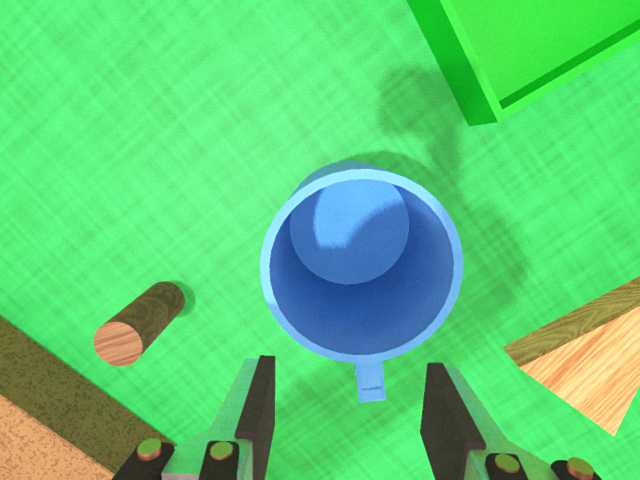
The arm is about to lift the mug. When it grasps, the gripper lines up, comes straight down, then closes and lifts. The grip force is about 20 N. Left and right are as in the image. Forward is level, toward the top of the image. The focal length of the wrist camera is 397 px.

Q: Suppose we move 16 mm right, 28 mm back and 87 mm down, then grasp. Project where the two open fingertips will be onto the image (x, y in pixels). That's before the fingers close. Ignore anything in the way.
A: [326, 342] and [412, 345]

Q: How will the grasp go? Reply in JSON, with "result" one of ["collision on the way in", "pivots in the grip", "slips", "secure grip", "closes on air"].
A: {"result": "secure grip"}
